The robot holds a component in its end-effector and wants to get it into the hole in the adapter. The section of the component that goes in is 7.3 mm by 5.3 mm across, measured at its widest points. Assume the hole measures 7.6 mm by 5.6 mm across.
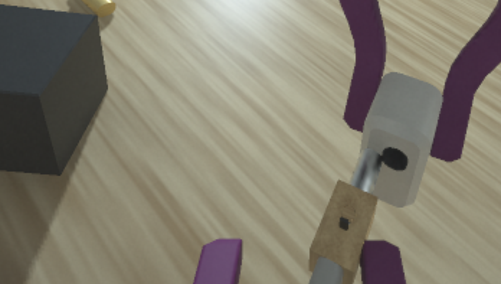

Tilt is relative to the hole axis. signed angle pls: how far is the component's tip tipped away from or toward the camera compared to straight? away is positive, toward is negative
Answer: -2°
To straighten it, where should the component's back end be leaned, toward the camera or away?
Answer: It should be leaned toward the camera.
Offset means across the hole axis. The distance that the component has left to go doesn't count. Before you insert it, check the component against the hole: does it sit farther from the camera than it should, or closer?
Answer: Farther
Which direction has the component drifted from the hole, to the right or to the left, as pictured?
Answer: It has drifted to the left.
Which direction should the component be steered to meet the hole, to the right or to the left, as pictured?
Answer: It should be steered to the right.
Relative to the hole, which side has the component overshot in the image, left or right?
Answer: Left
